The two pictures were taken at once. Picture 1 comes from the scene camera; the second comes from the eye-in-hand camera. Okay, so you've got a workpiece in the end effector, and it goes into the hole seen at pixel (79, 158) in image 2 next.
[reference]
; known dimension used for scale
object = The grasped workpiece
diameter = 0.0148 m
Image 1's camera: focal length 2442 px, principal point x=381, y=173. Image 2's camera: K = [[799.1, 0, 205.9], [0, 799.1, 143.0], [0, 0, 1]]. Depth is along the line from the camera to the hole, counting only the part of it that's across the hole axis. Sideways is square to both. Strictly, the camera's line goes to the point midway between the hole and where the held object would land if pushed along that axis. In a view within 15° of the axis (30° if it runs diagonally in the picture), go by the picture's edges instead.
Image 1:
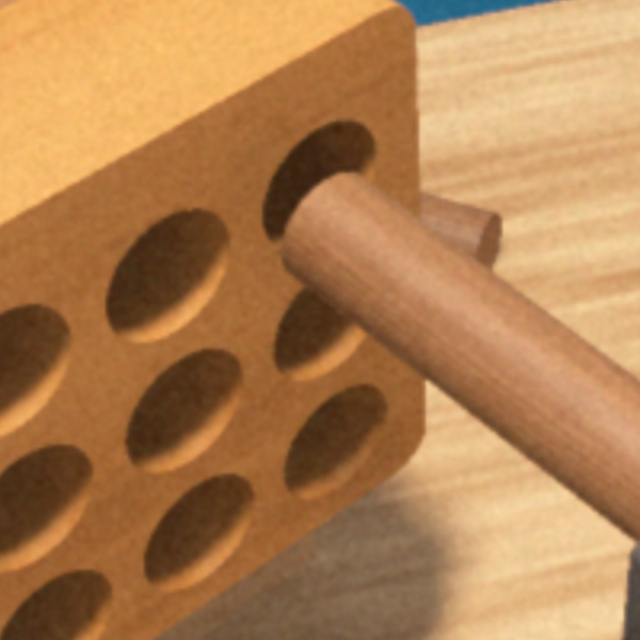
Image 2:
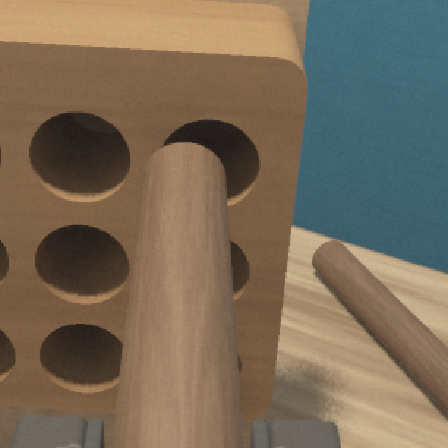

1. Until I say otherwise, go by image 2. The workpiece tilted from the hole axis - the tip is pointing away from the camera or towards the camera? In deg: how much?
Towards, 2°
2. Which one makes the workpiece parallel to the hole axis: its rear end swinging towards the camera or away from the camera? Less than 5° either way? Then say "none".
none
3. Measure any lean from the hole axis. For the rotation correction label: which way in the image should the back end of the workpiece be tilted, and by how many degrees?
Left, 3°
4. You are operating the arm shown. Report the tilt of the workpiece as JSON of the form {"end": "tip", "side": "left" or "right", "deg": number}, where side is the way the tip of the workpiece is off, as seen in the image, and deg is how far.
{"end": "tip", "side": "left", "deg": 3}
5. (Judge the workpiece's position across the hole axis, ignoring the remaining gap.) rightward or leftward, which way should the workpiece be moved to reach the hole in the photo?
leftward
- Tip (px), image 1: x=325, y=224
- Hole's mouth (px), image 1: x=168, y=276
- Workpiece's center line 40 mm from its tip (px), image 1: x=564, y=405
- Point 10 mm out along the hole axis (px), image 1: x=220, y=319
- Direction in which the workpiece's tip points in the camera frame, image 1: [-0.69, -0.50, 0.53]
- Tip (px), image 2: x=184, y=179
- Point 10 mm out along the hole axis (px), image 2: x=70, y=184
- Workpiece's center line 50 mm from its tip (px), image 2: x=178, y=392
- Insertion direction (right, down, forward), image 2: [0.03, -0.44, 0.90]
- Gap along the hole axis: 6.1 mm
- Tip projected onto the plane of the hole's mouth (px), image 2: x=185, y=163
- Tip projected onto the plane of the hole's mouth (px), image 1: x=293, y=200
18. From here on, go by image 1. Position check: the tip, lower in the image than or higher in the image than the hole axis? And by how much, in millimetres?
Higher, 16.7 mm
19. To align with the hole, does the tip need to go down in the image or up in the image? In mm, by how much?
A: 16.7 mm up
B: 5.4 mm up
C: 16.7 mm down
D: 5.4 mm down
C
